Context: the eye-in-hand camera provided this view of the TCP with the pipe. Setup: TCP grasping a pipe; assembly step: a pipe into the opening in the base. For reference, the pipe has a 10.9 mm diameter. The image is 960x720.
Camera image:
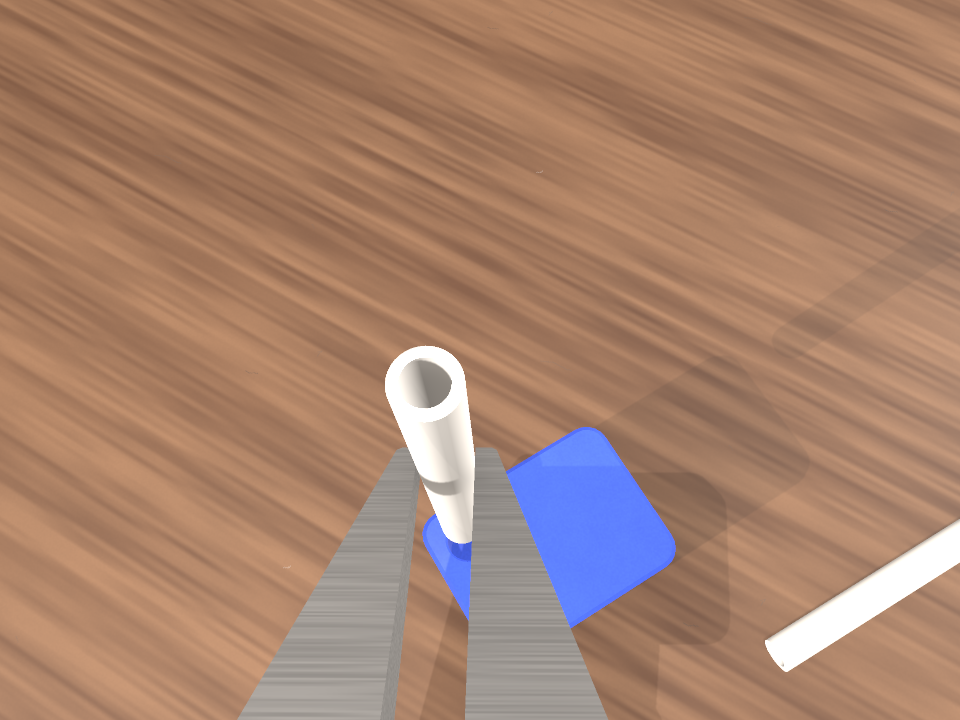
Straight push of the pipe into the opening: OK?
Yes. It's lined up and straight, so guide it straight in.
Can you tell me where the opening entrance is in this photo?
(467, 539)
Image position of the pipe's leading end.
(462, 522)
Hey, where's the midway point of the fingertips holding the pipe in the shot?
(447, 459)
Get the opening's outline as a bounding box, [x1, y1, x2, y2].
[447, 520, 486, 559]
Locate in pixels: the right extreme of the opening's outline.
(486, 539)
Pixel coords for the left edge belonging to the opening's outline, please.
(447, 539)
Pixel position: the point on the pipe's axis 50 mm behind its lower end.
(451, 484)
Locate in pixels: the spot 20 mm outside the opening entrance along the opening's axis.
(464, 529)
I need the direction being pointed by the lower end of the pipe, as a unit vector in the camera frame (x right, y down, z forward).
[0.02, 0.33, 0.94]
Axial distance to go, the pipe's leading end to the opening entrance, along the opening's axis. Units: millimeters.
Unclear when looking along the axis: about 25 to 53 mm. A look from the side would settle it.
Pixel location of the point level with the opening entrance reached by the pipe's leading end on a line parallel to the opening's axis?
(466, 540)
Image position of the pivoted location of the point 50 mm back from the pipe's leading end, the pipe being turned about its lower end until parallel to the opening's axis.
(452, 484)
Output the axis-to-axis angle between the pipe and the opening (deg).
0 degrees
